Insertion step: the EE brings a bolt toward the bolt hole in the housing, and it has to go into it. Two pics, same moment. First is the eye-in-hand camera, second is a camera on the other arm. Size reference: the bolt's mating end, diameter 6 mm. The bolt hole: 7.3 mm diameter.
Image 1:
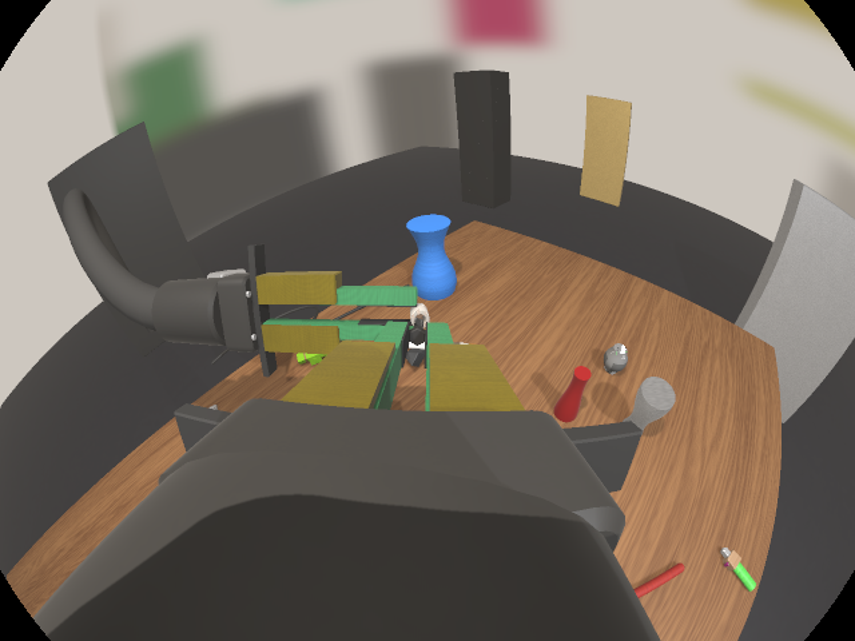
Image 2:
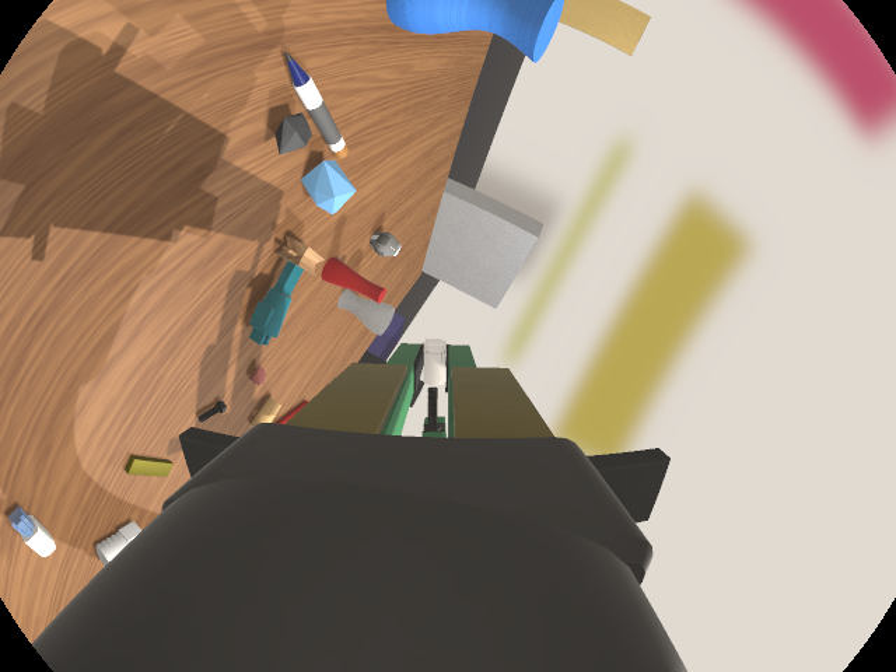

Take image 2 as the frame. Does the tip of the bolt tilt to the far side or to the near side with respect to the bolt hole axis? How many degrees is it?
far side, 5°
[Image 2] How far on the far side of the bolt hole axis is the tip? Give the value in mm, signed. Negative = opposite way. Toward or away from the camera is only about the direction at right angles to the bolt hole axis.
-1.1
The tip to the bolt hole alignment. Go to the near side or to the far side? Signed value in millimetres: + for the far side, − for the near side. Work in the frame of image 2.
1.1
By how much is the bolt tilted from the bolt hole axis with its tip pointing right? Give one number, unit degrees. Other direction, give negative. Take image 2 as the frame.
0
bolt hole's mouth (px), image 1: (420, 319)
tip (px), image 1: (419, 322)
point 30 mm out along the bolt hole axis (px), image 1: (423, 334)
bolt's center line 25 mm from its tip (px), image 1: (417, 334)
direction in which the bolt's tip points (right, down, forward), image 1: [0.01, -0.28, 0.96]
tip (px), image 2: (432, 388)
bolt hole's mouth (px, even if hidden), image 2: (434, 381)
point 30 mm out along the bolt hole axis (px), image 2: (433, 426)
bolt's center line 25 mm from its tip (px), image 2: (432, 427)
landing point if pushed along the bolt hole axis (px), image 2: (433, 382)
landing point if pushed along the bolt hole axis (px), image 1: (418, 320)
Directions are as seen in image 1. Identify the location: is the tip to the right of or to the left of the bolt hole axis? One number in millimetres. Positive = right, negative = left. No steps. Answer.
-1.2
